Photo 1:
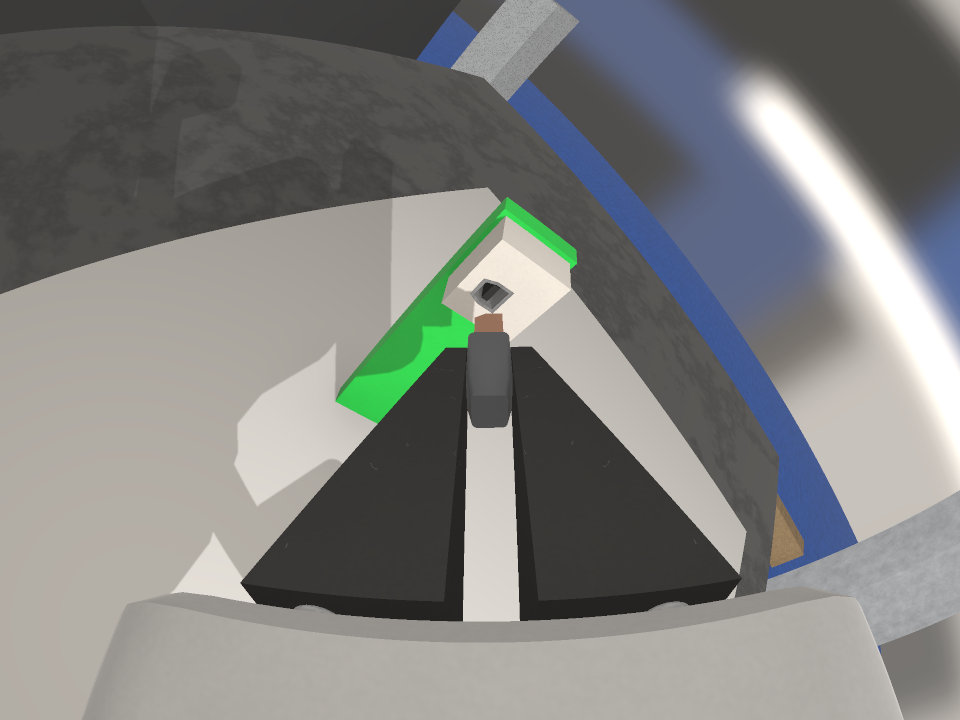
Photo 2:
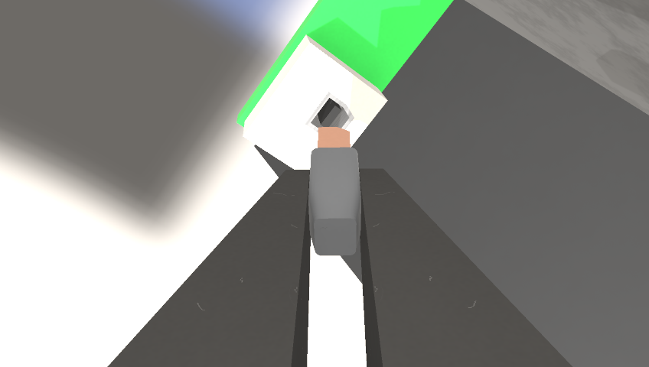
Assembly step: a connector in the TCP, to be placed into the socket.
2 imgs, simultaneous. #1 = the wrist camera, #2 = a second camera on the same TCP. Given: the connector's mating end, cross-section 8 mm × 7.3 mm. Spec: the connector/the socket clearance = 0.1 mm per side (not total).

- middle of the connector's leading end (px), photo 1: [488, 326]
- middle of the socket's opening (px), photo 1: [490, 294]
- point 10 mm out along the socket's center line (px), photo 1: [486, 316]
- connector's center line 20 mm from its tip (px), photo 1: [489, 369]
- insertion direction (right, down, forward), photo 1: [0.12, -0.71, 0.69]
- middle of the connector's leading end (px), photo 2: [334, 141]
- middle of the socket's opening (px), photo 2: [331, 118]
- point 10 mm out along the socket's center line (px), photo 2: [335, 130]
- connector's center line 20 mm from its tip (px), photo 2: [334, 189]
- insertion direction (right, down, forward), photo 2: [-0.10, -0.40, 0.91]
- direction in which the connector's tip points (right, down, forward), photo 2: [0.01, -0.57, 0.82]
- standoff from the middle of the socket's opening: 15 mm
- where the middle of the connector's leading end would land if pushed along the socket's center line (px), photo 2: [327, 122]
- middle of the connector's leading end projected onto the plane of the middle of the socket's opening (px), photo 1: [493, 292]
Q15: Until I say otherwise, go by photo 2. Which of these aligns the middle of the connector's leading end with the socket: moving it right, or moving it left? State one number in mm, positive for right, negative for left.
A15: +1
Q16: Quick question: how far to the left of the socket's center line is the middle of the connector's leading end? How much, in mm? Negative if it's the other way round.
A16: +1
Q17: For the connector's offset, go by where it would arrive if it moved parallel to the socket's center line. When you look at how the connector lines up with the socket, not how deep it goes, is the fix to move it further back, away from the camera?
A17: No
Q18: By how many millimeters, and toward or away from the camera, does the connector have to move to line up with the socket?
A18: 1 mm toward the camera.
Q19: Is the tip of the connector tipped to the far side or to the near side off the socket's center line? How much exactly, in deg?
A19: 8.5° to the near side
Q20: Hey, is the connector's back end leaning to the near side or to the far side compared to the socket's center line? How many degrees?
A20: 8.5° to the far side
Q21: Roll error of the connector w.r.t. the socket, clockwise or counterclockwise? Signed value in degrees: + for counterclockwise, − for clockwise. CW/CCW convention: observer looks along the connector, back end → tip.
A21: +38.6
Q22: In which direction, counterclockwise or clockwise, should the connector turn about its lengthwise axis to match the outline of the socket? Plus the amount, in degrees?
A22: 38.6° clockwise
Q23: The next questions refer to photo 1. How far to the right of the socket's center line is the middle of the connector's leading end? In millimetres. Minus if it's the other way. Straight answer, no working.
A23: +1
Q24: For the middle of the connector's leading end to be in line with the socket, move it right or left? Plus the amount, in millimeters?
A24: 1 mm left
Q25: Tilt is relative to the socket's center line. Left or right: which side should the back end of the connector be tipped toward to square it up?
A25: Left
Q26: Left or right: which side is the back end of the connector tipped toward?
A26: Right
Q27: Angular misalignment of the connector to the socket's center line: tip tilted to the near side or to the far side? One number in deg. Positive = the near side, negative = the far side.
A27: -11.8
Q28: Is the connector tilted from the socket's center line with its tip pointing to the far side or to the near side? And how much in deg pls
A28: 11.8° to the far side
